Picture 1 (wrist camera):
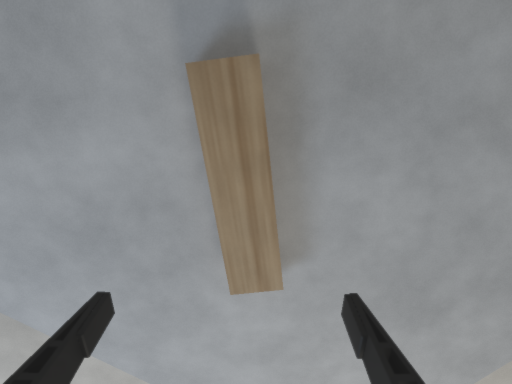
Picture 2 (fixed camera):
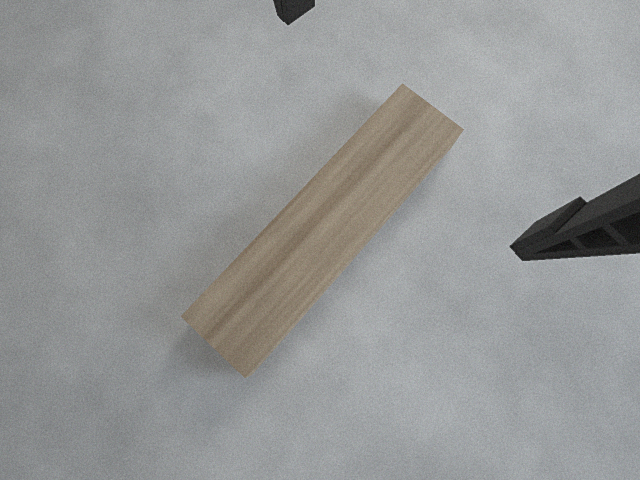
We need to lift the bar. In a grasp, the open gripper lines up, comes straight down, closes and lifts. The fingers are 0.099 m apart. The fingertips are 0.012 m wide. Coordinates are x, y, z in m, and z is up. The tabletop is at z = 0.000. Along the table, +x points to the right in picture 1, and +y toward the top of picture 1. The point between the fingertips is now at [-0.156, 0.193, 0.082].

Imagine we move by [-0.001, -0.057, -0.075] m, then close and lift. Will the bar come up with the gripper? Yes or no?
No

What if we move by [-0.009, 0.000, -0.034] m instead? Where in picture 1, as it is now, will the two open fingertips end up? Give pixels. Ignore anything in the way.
[124, 256] and [308, 257]

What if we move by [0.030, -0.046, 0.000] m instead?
[193, 374] and [392, 375]

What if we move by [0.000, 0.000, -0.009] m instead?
[121, 288] and [337, 290]

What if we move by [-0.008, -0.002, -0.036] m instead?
[128, 255] and [308, 257]

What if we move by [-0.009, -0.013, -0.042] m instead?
[135, 266] and [304, 268]
